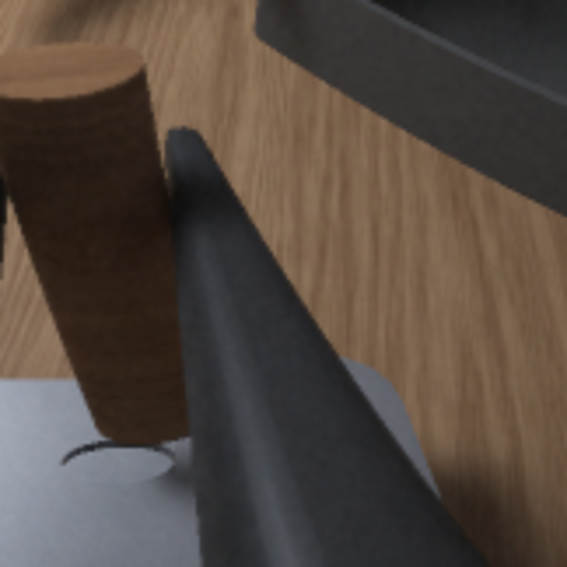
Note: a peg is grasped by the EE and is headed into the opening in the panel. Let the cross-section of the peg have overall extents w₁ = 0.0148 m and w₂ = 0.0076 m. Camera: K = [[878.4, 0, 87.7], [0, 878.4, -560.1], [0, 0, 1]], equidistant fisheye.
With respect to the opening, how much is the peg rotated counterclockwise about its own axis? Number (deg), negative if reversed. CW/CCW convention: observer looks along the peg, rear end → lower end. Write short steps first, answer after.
Across its lower end, its midline runs from [97, 427] to [209, 416]
Matched to the opening, that would run from [97, 429] to [209, 414]
So it's rolled about 3° clockwise
Answer: -3
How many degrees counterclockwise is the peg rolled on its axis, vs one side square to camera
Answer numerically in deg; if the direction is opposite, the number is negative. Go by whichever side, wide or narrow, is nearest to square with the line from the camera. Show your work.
Across its lower end, its midline runs from [97, 427] to [209, 416]
Square to the camera, that would run from [98, 434] to [208, 409]
So it's rolled about 10° clockwise
Answer: -10
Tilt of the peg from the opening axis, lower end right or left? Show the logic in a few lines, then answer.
Lower end at [153, 422]
50 mm back along its center line: [97, 227]
If it were straight, that would be at [177, 236]
The difference has a component of 81.1 px left
At about 10.43 px/mm, that's 81.1 / 10.43 = 7.8 mm
Its rear end leans asin(7.8 / 50) = 9° that way, so its lower end points right
Answer: right
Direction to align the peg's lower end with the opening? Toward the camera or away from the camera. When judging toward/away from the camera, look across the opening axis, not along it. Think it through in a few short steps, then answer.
Lower end at [153, 422], opening at [118, 461]
Gap along the axis ≈ 11.0 mm
Pushed straight in, it lands at [149, 449]
Its miss has a component of 14.5 px away from the camera
Scale that way ≈ 5.49 px/mm
Offset = 14.5 / 5.49 = 2.6 mm
Answer: toward
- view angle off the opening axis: 21°
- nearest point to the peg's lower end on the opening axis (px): [120, 436]
